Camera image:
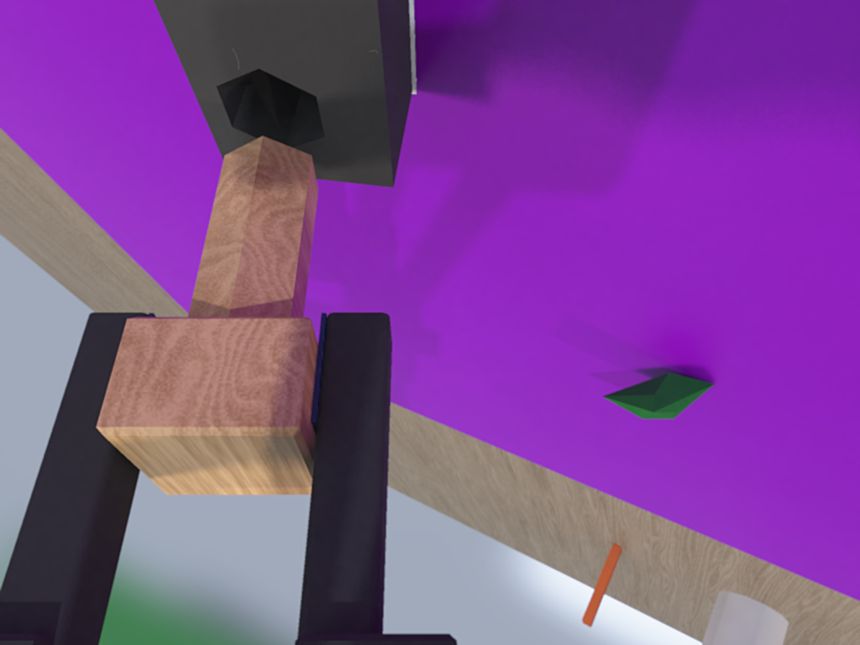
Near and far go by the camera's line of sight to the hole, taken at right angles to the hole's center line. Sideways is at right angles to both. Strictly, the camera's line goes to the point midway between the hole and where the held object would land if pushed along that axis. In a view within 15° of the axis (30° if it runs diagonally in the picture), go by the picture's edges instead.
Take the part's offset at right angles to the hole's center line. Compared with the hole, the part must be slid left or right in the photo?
Left
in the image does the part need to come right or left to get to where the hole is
left
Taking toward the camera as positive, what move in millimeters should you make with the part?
9.2 mm
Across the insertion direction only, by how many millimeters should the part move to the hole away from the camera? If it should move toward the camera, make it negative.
-9.2 mm
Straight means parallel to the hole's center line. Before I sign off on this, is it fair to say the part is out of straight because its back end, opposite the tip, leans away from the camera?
No
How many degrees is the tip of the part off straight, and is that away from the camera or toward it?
9°, away from the camera
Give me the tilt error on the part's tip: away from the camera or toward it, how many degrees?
Away from the camera, 9°
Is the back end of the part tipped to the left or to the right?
right
